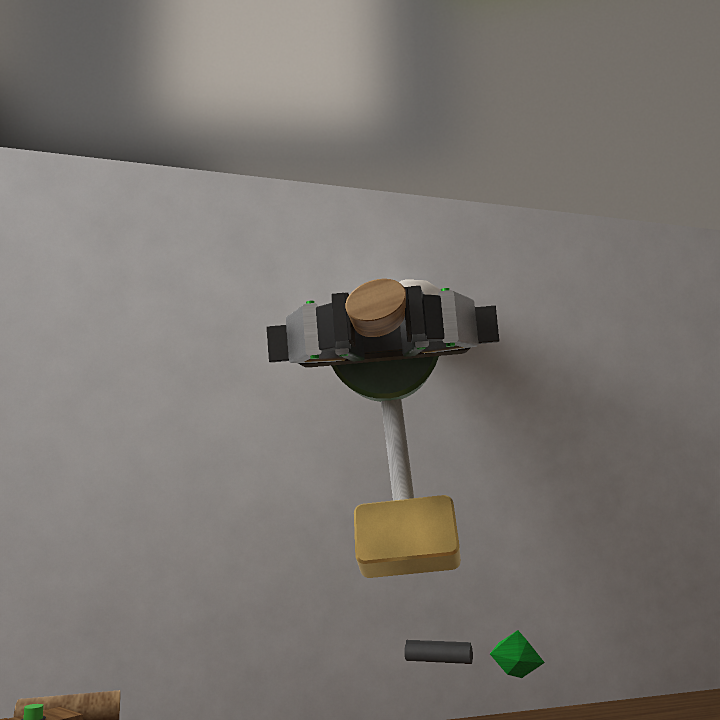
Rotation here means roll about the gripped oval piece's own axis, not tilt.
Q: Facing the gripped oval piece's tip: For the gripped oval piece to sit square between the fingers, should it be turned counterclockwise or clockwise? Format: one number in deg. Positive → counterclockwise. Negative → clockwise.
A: -14
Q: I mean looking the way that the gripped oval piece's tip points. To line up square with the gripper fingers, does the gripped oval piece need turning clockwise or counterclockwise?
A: Counterclockwise
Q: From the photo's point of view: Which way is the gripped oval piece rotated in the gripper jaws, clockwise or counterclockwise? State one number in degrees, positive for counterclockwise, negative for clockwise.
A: 14
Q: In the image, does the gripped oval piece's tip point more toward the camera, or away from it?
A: Toward
